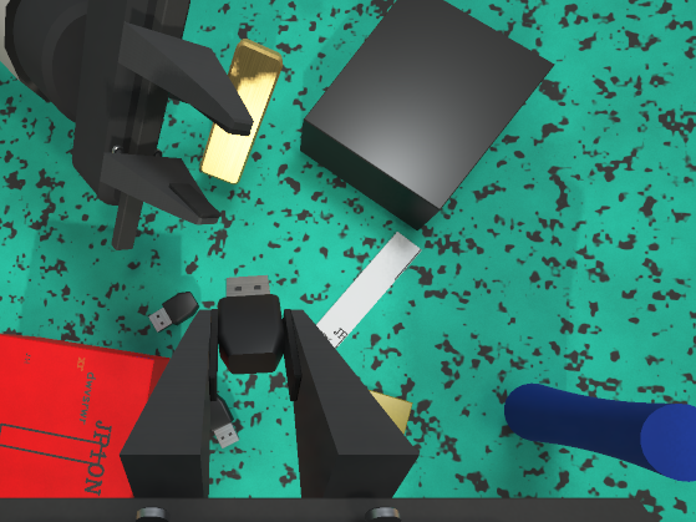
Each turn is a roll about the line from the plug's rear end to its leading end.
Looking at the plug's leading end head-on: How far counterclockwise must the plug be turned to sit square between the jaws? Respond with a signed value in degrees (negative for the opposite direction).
+5
